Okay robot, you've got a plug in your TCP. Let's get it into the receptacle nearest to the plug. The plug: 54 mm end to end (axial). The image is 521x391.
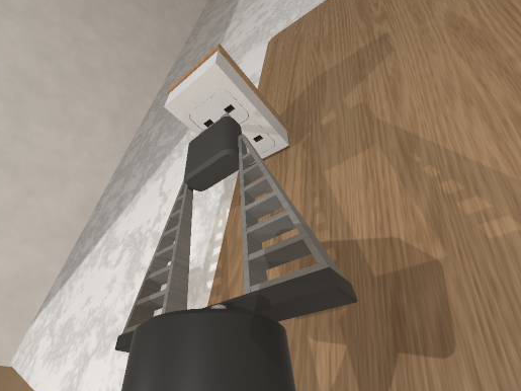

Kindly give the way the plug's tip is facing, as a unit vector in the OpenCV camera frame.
[-0.02, -0.70, 0.72]
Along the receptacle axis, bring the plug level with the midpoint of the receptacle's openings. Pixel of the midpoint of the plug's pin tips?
(215, 116)
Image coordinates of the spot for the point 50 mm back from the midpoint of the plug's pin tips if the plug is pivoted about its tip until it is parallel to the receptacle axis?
(206, 173)
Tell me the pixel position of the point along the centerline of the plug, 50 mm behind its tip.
(213, 169)
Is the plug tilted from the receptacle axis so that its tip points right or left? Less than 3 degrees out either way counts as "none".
Left
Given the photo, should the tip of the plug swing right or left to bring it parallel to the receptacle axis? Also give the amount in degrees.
Right, 4 degrees
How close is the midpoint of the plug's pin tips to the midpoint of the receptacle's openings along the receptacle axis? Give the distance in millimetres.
9.9 mm
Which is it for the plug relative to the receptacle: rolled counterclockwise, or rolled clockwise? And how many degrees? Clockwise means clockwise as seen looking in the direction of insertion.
0 degrees
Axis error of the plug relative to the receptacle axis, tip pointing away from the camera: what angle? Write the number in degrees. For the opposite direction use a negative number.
5
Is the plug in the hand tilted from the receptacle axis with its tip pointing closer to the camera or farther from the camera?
Farther
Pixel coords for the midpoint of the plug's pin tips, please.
(214, 124)
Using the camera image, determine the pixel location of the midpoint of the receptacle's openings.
(218, 116)
